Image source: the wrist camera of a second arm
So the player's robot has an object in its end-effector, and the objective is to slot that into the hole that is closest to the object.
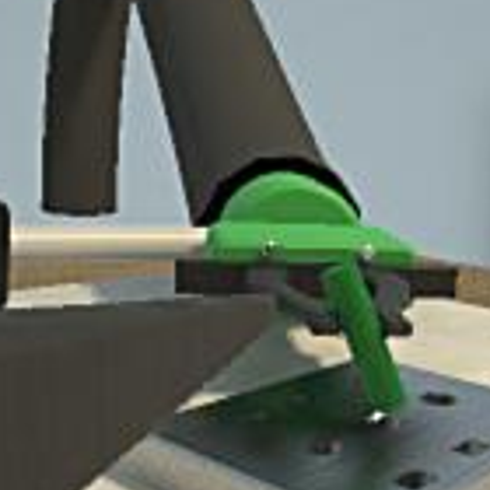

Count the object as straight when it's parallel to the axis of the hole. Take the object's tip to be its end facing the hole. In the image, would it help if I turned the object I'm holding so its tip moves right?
No

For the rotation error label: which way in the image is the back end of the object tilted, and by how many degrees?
Left, 25°
